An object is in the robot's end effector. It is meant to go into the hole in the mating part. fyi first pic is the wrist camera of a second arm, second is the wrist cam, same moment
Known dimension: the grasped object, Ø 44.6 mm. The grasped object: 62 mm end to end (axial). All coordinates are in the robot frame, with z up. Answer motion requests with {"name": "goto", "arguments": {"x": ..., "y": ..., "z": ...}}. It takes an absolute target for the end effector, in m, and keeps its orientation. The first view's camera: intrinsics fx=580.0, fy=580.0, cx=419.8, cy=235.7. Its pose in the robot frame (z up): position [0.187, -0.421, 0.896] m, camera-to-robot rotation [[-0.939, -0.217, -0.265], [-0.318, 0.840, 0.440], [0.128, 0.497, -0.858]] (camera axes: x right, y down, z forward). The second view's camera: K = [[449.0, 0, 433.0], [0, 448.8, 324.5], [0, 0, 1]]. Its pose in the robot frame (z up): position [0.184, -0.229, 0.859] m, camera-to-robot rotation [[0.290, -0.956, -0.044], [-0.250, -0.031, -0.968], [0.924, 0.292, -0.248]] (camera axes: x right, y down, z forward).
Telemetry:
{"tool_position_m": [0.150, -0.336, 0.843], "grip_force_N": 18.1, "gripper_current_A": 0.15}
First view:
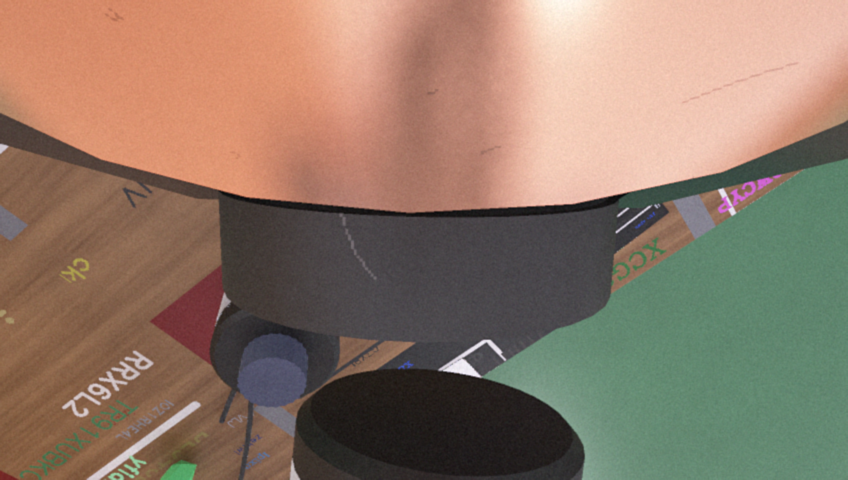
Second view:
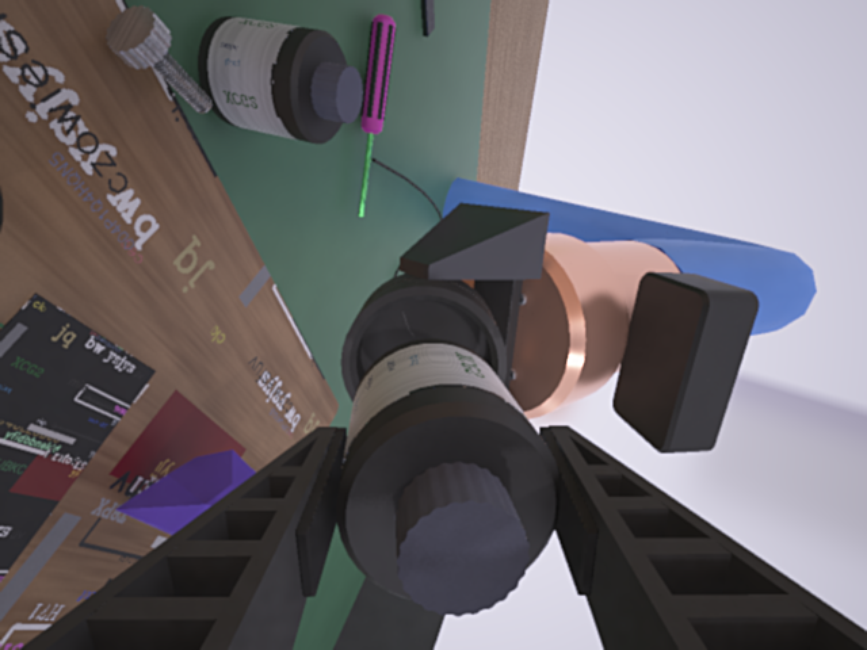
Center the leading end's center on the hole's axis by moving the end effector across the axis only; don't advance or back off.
{"name": "goto", "arguments": {"x": 0.154, "y": -0.334, "z": 0.840}}
